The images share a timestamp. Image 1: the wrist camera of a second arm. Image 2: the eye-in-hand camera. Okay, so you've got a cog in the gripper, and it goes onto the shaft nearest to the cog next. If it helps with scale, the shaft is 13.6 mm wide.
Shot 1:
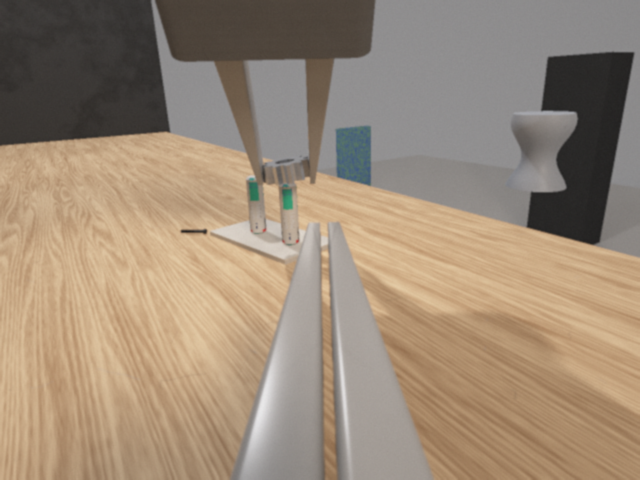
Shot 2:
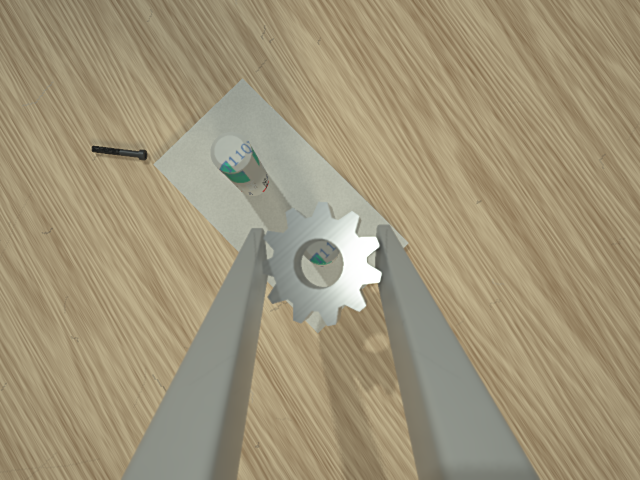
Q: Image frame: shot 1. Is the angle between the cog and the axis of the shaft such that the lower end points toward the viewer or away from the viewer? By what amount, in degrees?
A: Away, 1°
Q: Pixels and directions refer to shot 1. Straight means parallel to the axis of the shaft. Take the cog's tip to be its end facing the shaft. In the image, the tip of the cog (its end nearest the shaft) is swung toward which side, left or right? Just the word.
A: right
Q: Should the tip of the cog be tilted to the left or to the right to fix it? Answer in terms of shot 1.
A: The tip should be tilted to the left.
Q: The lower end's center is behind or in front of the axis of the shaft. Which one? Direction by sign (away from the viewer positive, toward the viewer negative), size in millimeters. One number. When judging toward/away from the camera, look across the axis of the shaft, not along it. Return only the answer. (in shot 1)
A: -7.0
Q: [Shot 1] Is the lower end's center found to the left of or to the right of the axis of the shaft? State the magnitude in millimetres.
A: Right, 0.6 mm
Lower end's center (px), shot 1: (287, 178)
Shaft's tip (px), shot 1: (287, 182)
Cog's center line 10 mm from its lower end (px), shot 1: (285, 165)
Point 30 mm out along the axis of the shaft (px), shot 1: (284, 141)
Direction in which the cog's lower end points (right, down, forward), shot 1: [0.16, 0.92, 0.35]
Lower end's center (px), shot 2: (324, 263)
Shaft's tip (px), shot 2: (320, 242)
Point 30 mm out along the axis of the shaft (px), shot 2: (318, 233)
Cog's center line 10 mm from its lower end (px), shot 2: (319, 263)
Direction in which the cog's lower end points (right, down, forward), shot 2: [0.15, 0.04, 0.99]
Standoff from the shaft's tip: 4.5 mm
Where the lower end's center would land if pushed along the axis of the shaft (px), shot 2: (324, 264)
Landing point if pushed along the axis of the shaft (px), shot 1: (288, 184)
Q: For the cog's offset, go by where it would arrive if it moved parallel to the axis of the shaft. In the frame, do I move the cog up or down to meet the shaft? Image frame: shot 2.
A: up
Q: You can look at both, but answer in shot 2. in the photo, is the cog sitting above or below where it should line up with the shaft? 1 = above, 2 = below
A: 2
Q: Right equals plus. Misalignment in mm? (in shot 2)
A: 1.2 mm
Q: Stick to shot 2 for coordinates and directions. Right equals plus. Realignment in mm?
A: -1.2 mm
